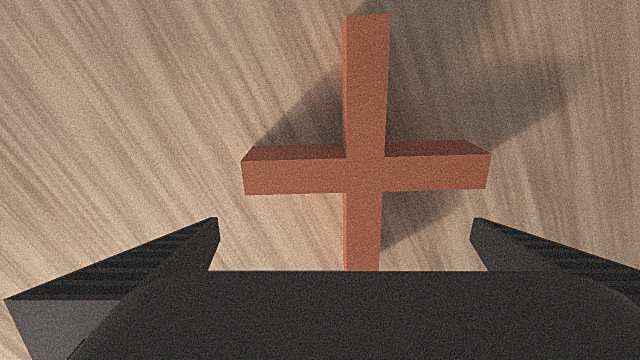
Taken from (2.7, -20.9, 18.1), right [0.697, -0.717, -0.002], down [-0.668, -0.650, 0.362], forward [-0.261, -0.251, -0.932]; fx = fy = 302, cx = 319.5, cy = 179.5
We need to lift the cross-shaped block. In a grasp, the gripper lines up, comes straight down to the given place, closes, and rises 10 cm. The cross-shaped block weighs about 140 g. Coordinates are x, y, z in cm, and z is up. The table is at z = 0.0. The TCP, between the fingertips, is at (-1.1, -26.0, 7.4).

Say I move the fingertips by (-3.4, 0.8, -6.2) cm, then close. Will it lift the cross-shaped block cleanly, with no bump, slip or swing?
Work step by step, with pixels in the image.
Open fingertips: (206, 204) and (371, 204)
Their height above the table: 1.2 cm
Way in: a finger hits the cross-shaped block at (381, 211).
Answer: No.

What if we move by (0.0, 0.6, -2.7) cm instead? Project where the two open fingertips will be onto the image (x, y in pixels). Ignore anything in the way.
(227, 192) and (438, 192)

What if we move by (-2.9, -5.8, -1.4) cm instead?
(282, 316) and (478, 317)

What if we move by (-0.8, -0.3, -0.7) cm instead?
(217, 235) and (451, 235)

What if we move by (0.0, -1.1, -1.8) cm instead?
(250, 223) and (467, 223)
